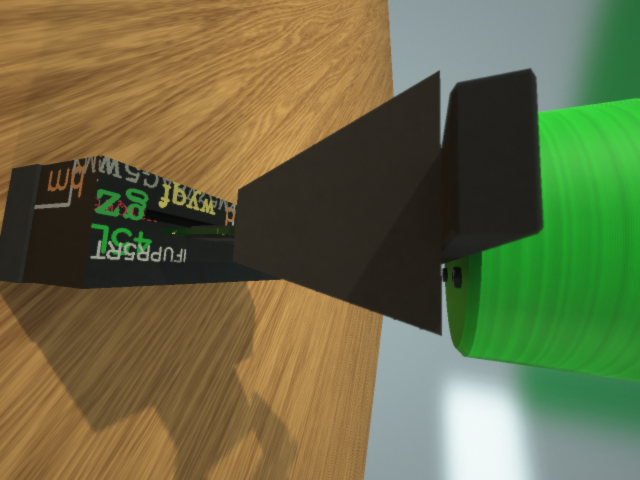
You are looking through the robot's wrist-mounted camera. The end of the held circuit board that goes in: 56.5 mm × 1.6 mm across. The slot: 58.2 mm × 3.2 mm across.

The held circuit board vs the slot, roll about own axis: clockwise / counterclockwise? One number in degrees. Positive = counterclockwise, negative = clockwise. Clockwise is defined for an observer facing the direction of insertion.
0
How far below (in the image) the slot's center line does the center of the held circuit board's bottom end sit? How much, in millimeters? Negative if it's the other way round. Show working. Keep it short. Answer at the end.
Leading end at [225, 240], slot at [213, 228]
Gap along the axis ≈ 6.8 mm
Pushed straight in, it lands at [212, 240]
Its miss has a component of 12.7 px toward the bottom of the picture
Scale that way ≈ 2.4 px/mm
Offset = 12.7 / 2.4 = 5.3 mm
So: 5.3
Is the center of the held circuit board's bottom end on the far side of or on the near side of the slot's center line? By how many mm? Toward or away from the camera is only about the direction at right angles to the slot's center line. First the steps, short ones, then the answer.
Leading end at [225, 240], slot at [213, 228]
Gap along the axis ≈ 6.8 mm
Pushed straight in, it lands at [212, 240]
Its miss has a component of 0.7 px to the near side
Scale that way ≈ 1.78 px/mm
Offset = 0.7 / 1.78 = 0.4 mm
So: near side, 0.4 mm
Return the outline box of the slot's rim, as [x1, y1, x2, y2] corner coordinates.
[144, 208, 254, 240]
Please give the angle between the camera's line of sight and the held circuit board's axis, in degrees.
49°
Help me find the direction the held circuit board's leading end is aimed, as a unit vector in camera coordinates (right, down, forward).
[-0.93, -0.01, 0.36]
